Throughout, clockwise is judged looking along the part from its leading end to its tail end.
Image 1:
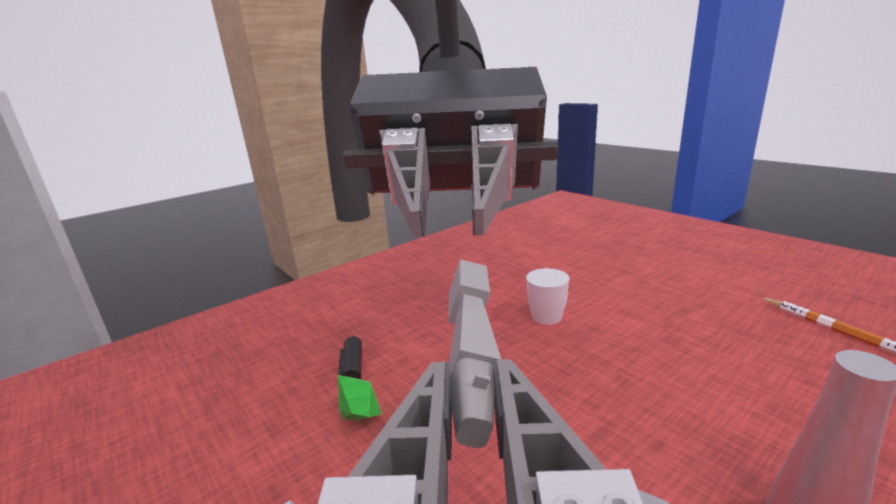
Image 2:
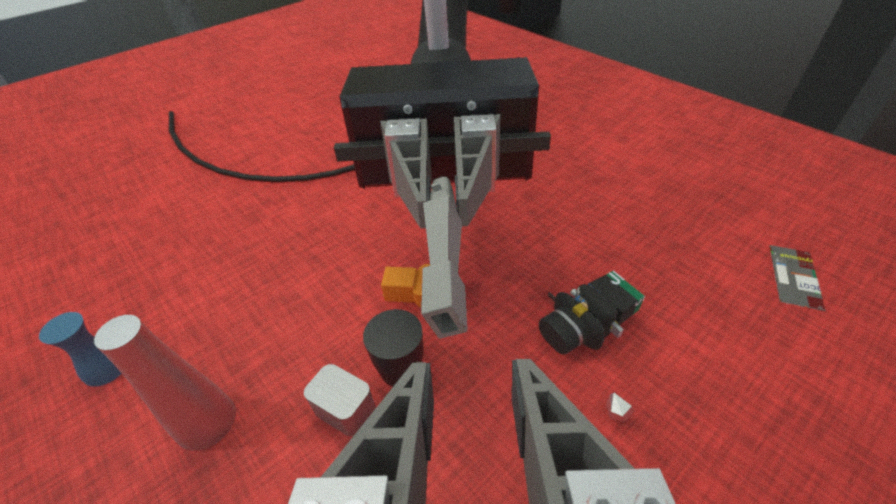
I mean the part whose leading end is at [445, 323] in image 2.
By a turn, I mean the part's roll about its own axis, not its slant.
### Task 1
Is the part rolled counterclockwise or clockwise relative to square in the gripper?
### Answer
counterclockwise
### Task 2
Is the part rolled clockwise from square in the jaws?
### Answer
no
